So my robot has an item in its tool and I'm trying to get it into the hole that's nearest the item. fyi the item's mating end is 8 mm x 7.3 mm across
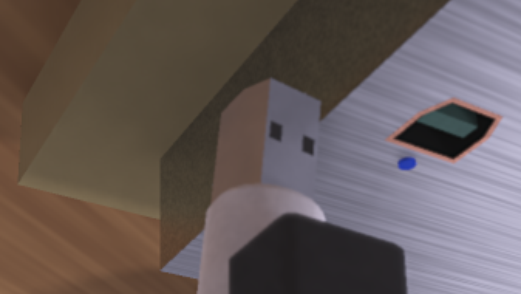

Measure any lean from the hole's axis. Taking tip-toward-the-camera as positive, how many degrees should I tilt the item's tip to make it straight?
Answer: 2.7 degrees
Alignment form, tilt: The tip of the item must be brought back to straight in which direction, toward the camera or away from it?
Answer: The tip must be brought back 2.7° toward the camera.
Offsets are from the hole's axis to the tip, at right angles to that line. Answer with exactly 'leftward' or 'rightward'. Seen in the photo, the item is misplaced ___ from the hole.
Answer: leftward
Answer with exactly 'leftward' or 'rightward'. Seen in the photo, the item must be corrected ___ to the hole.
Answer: rightward
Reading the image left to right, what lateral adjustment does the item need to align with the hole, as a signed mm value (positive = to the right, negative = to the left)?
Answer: +16.8 mm
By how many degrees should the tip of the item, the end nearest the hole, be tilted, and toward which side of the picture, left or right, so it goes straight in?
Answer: 6.4° to the left
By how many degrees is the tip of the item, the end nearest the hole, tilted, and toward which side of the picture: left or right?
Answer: 6.4° to the right
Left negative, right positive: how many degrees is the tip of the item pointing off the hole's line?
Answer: 6.4°
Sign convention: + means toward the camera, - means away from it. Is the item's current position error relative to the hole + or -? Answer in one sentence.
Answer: The error is +.
